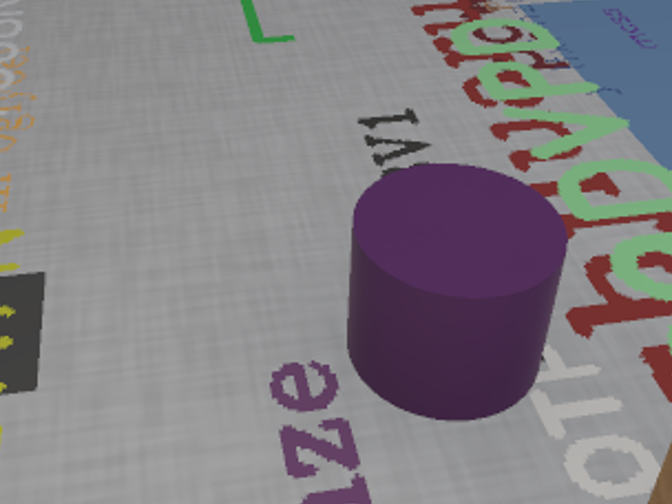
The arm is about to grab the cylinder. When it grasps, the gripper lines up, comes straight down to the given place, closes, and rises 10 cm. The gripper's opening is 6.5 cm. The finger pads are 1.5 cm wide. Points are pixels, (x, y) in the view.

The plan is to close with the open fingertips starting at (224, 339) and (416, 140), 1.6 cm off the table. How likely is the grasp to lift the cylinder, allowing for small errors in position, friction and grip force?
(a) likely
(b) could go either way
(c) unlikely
c
